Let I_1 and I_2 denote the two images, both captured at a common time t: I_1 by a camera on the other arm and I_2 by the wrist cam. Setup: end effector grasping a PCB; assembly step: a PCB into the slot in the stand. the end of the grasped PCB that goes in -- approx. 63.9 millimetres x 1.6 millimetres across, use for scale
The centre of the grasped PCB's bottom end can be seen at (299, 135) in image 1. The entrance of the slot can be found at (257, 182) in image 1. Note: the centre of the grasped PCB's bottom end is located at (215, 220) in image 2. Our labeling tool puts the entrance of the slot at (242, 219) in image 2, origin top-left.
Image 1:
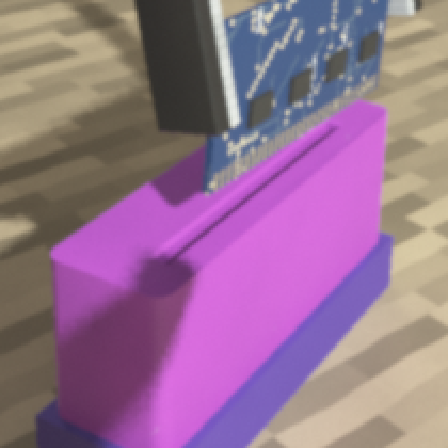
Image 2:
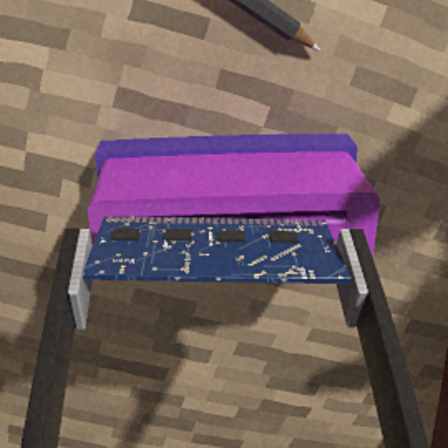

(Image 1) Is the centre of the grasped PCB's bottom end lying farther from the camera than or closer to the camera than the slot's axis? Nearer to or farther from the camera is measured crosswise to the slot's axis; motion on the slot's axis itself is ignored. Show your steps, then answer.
Image 1: leading end at (299, 135), slot at (257, 182)
Image 2: leading end at (215, 220), slot at (242, 219)
Let g be the gap along the axis, d the offset away from image 1's camera, and s the offset to the right in image 1
s ≈ 8.0 mm
In image 1 it looks 9.6 mm out along the axis: 0.87 g + 0.49 d - 0.01 s = 9.6
In image 2 it looks -7.6 mm across the axis (right is positive): -0.95 d - 0.32 s = -7.6
Solving: g = 8.1 mm, d = 5.3 mm
Final answer: Farther

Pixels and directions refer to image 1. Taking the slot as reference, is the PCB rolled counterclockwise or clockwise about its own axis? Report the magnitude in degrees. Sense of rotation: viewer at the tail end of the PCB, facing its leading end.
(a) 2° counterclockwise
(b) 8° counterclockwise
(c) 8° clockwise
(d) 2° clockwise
d

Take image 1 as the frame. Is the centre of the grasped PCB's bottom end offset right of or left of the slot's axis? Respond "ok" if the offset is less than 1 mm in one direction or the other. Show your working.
Leading end at (299, 135), slot at (257, 182)
Gap along the axis ≈ 8.1 mm
Pushed straight in, it lands at (297, 170)
Its miss has a component of 39.4 px right
Scale that way ≈ 4.95 px/mm
Offset = 39.4 / 4.95 = 8.0 mm
Final answer: Right

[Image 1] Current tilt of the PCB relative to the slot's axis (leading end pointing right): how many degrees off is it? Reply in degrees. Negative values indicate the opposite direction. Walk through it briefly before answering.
Leading end at (299, 135)
20 mm back along its center line: (309, 43)
If it were straight, that would be at (303, 43)
The difference has a component of 6.6 px right
At about 5.12 px/mm, that's 6.6 / 5.12 = 1.3 mm
Its tail end leans asin(1.3 / 20) = 4° that way, so its leading end points left
Final answer: -4
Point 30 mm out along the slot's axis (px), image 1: (261, 43)
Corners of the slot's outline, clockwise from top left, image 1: (153, 256), (328, 119), (340, 123), (168, 261)
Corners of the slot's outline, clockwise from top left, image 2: (133, 218), (347, 211), (346, 220), (134, 227)
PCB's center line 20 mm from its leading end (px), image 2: (216, 253)
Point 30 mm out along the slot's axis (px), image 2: (252, 273)
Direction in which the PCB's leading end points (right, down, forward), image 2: [0.03, -0.46, 0.89]
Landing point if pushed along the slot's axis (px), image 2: (213, 207)
